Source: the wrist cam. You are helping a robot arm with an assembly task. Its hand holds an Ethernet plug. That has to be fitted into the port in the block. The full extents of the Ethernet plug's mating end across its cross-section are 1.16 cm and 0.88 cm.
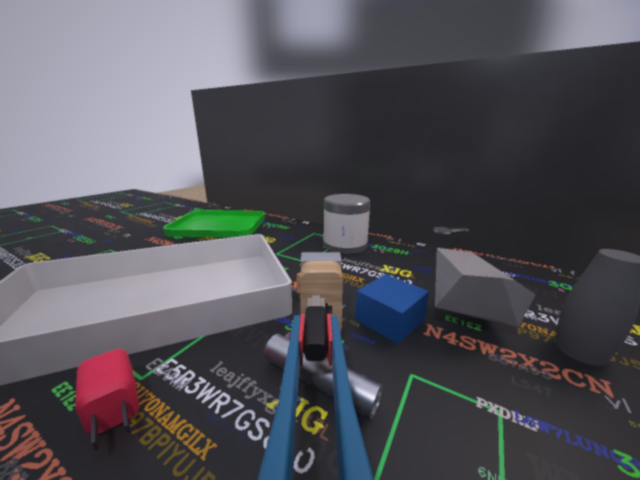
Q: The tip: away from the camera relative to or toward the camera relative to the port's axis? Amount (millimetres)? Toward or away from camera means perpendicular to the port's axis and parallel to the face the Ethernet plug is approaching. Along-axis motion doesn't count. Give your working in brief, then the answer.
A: Tip at (316, 301), port at (324, 309)
Gap along the axis ≈ 1.2 mm
Pushed straight in, it lands at (316, 300)
Its miss has a component of 9.0 px toward the camera
Scale that way ≈ 1.19 px/mm
Offset = 9.0 / 1.19 = 7.6 mm
Final answer: toward, 7.6 mm
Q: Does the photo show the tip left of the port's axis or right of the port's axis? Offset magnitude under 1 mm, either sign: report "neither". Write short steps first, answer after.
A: Tip at (316, 301), port at (324, 309)
Gap along the axis ≈ 1.2 mm
Pushed straight in, it lands at (316, 300)
Its miss has a component of 7.7 px left
Scale that way ≈ 1.41 px/mm
Offset = 7.7 / 1.41 = 5.5 mm
Final answer: left
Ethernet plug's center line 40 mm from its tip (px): (315, 341)
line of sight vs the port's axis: 36 degrees
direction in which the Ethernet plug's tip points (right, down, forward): [0.00, -0.35, 0.94]
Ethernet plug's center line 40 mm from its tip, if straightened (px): (316, 342)
